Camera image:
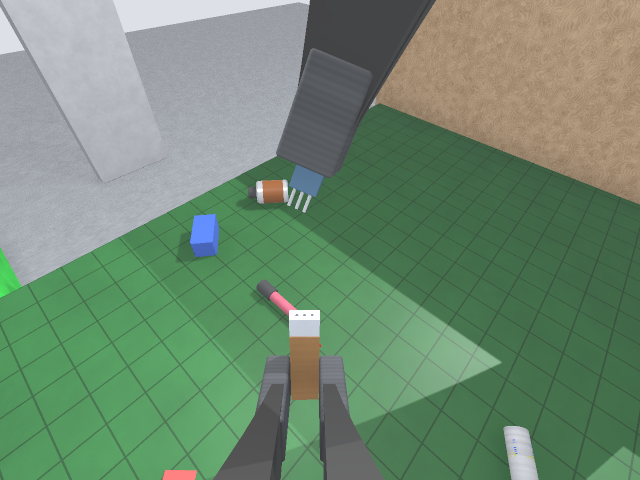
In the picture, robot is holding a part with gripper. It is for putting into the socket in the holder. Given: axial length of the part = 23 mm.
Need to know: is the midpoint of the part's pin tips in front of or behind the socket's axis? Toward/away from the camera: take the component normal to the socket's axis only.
behind

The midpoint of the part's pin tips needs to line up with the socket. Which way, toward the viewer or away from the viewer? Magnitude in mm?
6.0 mm toward

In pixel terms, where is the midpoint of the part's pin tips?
(296, 208)

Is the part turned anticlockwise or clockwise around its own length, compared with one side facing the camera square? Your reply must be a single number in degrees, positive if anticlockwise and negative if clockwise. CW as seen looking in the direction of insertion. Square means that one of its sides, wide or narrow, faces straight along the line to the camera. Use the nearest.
-7.0

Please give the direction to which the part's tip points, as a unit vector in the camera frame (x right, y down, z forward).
[-0.37, 0.87, 0.34]

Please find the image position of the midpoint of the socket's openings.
(304, 314)

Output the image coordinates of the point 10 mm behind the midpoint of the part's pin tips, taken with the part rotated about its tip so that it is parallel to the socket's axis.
(295, 176)

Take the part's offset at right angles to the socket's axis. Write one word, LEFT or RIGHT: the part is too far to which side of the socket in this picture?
LEFT

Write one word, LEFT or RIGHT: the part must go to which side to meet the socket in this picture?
RIGHT

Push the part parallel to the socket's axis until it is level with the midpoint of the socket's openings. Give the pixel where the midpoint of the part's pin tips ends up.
(297, 304)

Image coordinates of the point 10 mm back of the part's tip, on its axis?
(307, 178)
